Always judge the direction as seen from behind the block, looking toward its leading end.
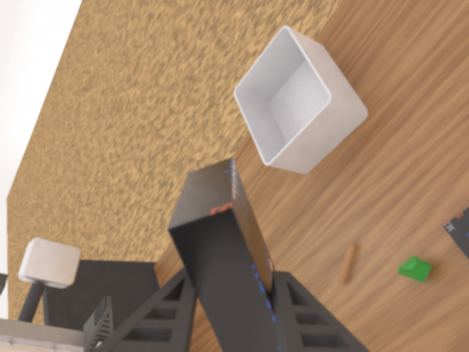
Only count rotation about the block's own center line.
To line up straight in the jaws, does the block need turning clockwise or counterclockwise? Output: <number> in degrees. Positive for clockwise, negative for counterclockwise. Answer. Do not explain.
23

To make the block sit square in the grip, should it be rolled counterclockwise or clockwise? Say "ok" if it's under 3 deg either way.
clockwise

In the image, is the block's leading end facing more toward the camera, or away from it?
away
